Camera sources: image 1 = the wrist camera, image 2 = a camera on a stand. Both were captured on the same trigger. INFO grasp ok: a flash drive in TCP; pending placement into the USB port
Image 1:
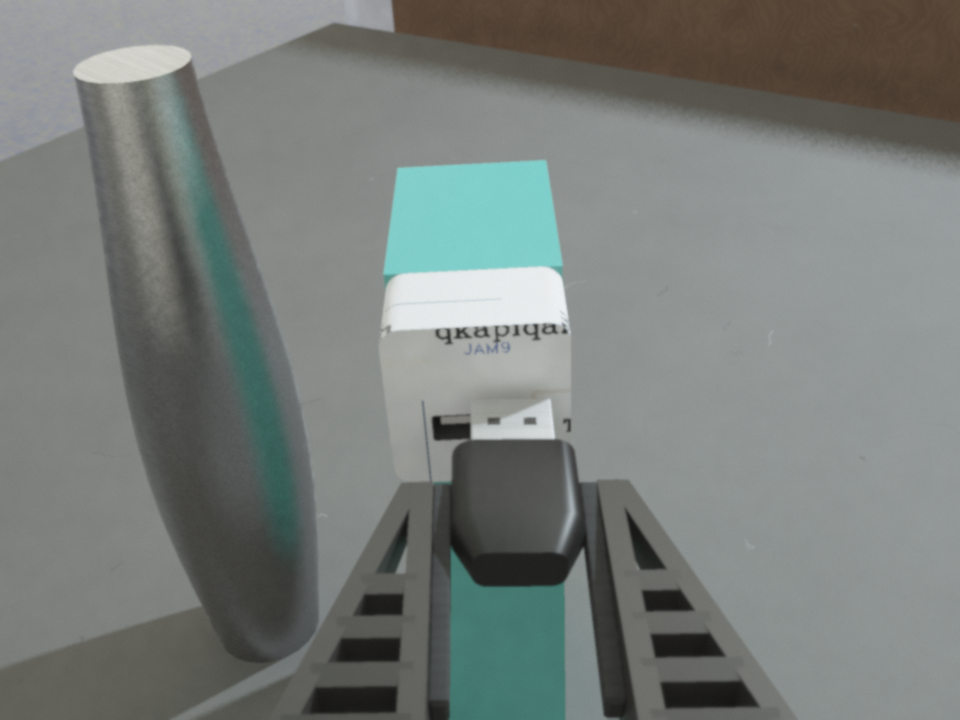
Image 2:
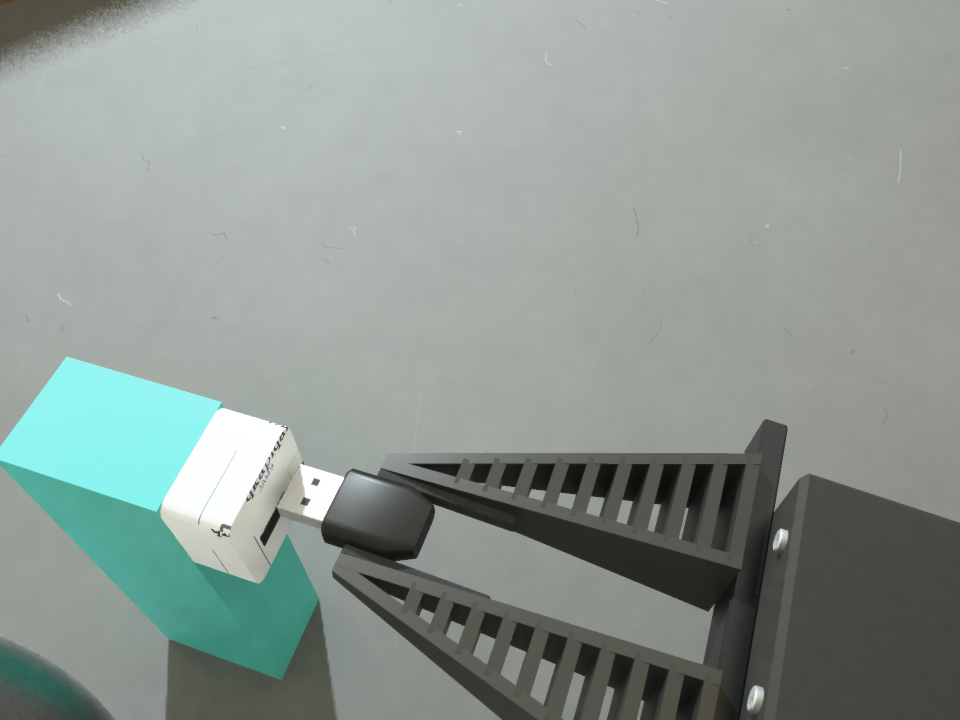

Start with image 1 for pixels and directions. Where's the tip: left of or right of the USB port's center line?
right

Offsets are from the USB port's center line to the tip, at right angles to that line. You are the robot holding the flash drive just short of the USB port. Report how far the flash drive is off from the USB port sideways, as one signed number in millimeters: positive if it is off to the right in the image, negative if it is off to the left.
+6.0 mm

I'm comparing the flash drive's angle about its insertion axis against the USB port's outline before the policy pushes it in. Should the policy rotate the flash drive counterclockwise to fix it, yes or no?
Yes.

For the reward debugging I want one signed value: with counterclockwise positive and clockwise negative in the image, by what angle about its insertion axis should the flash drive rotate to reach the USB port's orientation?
3°

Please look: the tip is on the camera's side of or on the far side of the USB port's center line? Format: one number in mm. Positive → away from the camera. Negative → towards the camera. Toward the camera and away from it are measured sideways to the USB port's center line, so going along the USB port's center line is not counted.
-4.6

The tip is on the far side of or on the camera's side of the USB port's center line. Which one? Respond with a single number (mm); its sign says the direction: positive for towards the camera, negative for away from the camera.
4.6
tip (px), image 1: (510, 410)
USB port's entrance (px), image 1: (472, 426)
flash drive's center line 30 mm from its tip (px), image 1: (518, 551)
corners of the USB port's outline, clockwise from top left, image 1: (430, 415), (511, 412), (512, 437), (433, 441)
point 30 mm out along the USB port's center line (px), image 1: (473, 566)
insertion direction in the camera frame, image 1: [-0.01, -0.56, 0.83]
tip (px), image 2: (289, 489)
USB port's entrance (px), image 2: (274, 518)
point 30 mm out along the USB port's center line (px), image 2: (394, 557)
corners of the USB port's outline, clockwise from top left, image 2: (284, 490), (288, 500), (264, 547), (259, 538)
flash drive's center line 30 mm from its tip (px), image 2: (411, 527)
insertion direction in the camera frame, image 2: [-0.94, -0.25, 0.22]
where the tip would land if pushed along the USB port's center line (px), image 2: (282, 487)
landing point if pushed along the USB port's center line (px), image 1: (509, 402)

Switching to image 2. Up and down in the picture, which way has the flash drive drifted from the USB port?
Up

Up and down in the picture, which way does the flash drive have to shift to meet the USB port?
Down
